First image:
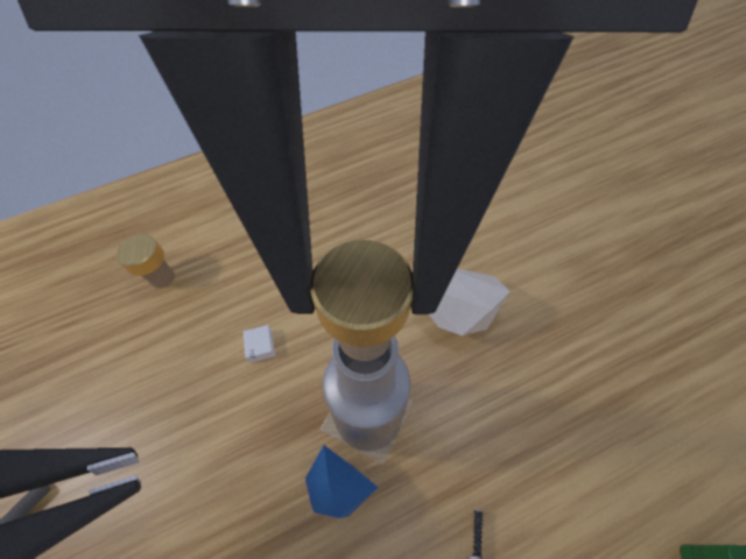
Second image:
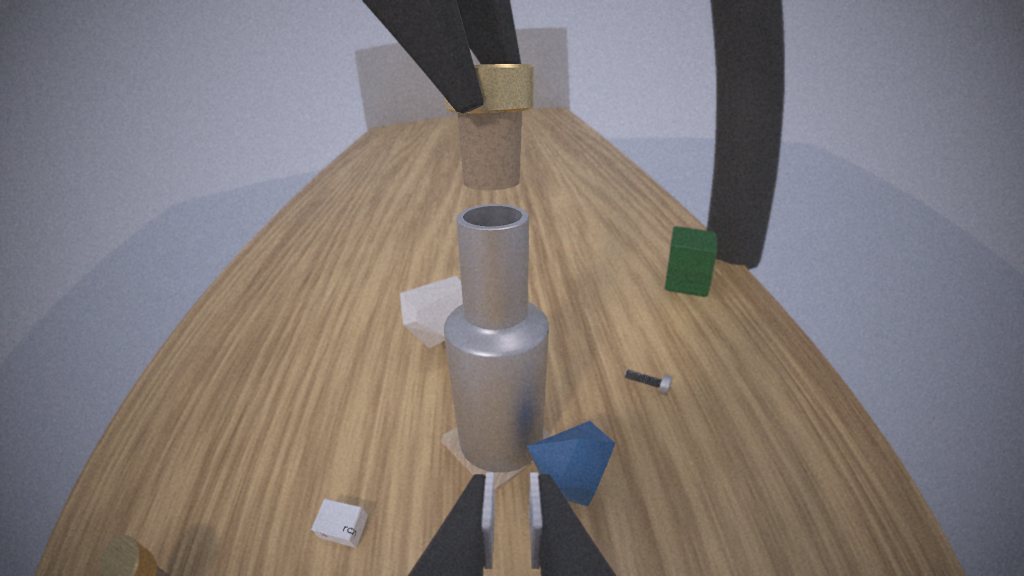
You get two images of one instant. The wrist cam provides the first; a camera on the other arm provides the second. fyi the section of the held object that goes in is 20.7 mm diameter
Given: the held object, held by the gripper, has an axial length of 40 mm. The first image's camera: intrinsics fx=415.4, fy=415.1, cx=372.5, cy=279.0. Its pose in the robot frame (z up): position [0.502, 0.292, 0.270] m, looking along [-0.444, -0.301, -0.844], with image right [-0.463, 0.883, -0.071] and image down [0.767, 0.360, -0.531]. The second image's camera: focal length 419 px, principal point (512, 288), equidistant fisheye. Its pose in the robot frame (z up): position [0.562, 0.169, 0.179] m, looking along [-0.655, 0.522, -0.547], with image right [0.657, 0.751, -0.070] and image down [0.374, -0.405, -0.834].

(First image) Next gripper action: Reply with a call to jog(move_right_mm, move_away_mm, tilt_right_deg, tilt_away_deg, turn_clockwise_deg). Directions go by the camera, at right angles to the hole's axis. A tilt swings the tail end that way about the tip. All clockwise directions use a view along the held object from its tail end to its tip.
jog(0.0, 0.0, 0, 0, 0)
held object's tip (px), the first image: (364, 335)
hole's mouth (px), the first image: (365, 347)
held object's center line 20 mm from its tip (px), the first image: (363, 311)
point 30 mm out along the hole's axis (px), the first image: (363, 314)
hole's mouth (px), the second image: (492, 215)
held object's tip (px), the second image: (491, 182)
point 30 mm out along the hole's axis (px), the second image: (490, 131)
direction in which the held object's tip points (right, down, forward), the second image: [0.01, 0.86, 0.50]
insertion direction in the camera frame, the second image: [0.01, 0.86, 0.50]
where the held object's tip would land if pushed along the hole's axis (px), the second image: (492, 215)
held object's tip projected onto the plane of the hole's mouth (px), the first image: (365, 347)
